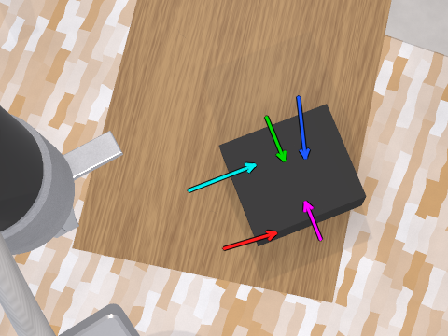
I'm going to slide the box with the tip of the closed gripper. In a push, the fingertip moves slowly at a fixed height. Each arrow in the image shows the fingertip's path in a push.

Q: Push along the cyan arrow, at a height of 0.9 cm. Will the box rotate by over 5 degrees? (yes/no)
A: yes
